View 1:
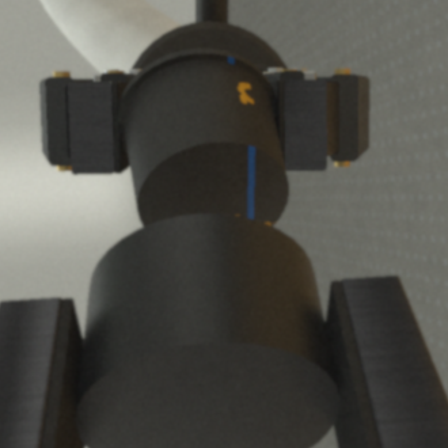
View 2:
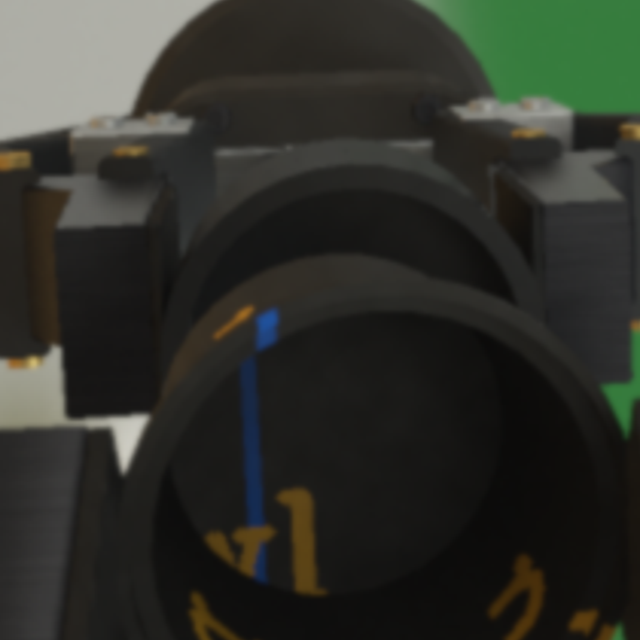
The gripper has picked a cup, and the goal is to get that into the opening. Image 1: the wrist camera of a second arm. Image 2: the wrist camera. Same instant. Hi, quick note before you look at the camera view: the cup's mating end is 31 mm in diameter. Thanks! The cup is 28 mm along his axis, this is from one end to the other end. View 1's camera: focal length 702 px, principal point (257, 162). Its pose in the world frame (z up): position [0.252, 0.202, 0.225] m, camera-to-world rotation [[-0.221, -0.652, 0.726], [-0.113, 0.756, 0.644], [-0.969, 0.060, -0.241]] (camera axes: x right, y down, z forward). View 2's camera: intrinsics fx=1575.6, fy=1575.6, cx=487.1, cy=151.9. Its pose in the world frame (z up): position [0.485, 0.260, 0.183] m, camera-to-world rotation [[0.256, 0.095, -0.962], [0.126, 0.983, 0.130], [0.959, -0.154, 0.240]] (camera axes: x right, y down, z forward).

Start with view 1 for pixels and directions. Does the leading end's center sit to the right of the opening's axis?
yes
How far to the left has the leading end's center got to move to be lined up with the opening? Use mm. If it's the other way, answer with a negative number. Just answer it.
3.0
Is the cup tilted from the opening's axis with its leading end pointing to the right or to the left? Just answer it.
right
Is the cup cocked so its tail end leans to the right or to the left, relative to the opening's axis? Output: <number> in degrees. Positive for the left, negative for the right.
5
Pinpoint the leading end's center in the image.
(214, 201)
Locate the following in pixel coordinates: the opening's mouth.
(204, 293)
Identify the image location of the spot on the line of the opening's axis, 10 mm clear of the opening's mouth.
(202, 250)
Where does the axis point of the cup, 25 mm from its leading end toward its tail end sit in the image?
(199, 126)
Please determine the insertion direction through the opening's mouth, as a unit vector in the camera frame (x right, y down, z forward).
[0.10, 0.65, -0.75]
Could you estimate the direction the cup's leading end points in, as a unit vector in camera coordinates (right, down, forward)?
[0.18, 0.65, -0.74]
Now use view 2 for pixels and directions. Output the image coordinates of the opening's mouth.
(357, 355)
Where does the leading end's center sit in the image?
(337, 429)
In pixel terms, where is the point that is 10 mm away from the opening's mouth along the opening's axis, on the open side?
(362, 381)
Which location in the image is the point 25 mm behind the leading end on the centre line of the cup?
(379, 526)
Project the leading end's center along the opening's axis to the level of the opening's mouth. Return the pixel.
(328, 363)
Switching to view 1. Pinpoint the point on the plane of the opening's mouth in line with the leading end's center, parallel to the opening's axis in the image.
(221, 294)
